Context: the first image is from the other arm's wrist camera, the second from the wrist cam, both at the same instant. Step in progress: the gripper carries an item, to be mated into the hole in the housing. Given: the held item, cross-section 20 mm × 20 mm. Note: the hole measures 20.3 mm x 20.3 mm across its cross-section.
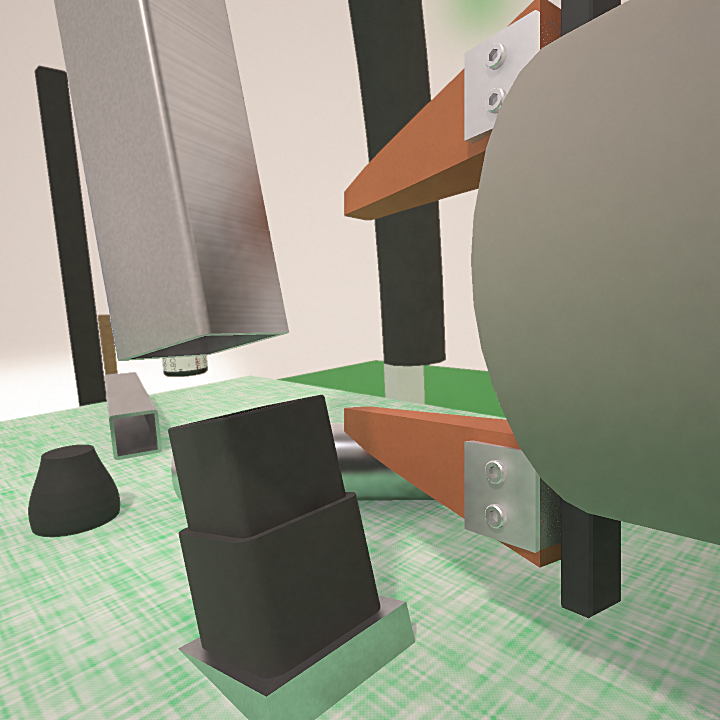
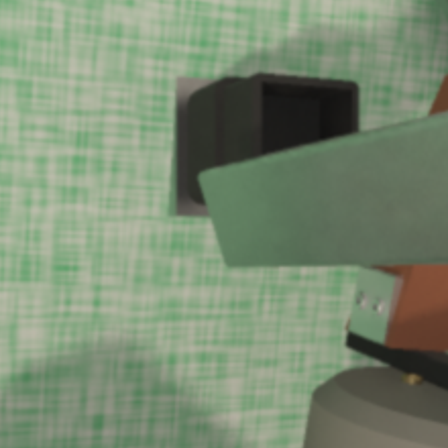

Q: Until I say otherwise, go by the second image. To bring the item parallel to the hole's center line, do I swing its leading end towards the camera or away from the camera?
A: away
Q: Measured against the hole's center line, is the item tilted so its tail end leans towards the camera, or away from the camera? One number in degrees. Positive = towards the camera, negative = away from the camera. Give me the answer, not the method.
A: -2
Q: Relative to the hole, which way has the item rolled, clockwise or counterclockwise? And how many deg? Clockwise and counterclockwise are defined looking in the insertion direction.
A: 17° counterclockwise
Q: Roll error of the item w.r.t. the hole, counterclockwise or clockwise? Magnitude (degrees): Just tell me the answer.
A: 17° counterclockwise
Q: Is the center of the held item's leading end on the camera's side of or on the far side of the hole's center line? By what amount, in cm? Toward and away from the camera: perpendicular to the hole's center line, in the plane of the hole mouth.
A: 1.84 cm to the camera's side
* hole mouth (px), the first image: (245, 411)
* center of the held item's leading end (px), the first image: (207, 346)
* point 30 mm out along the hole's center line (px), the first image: (215, 267)
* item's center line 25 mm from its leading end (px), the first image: (179, 197)
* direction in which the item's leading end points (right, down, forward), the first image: [0.20, 0.98, -0.05]
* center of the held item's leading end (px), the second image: (258, 208)
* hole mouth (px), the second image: (307, 132)
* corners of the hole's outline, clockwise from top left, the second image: (261, 81), (352, 89), (352, 181), (261, 177)
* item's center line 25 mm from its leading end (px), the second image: (304, 202)
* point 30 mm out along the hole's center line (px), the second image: (360, 117)
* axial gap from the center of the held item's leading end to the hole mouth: 1.20 cm
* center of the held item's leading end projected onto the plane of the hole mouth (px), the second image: (240, 210)
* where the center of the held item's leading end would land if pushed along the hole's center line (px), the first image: (222, 418)
